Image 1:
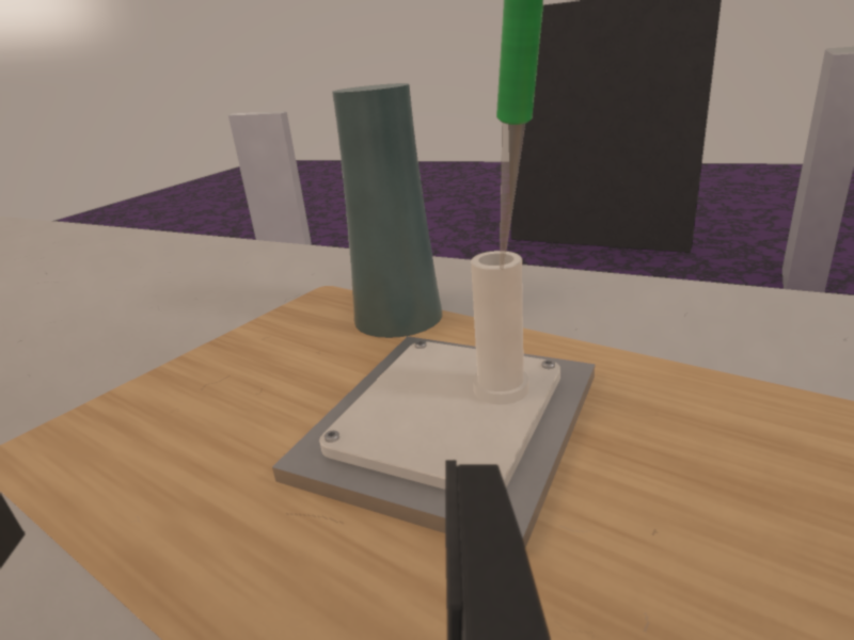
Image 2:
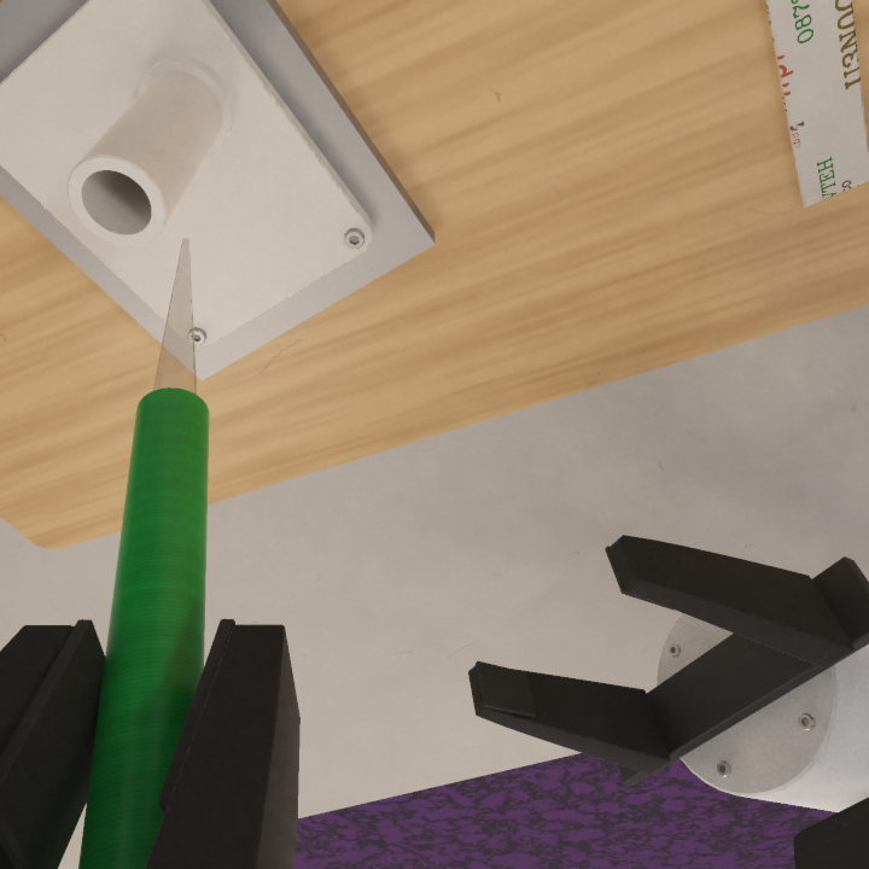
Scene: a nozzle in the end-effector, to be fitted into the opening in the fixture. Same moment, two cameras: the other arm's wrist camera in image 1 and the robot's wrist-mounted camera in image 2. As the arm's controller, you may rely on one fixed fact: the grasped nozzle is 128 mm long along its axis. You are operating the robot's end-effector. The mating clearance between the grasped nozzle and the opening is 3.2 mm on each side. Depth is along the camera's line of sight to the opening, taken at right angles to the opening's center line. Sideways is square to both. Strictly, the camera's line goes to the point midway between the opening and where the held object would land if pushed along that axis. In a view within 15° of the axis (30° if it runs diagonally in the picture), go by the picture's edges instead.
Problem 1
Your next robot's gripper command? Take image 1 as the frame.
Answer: Swing the nozzle's back end 5° left and 11° to the far side, pivoting on its tip. Move the nozzle 14.3 mm to the far side. Then push it straight in.
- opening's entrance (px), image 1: (496, 259)
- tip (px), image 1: (501, 268)
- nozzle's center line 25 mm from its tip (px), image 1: (507, 203)
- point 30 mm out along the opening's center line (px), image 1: (493, 179)
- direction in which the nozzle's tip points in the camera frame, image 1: [0.01, 0.80, 0.60]
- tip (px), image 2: (186, 240)
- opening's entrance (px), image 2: (116, 203)
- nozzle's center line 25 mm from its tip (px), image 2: (180, 310)
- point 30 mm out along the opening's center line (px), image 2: (59, 282)
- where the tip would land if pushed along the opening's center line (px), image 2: (188, 237)
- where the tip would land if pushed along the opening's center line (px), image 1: (501, 273)
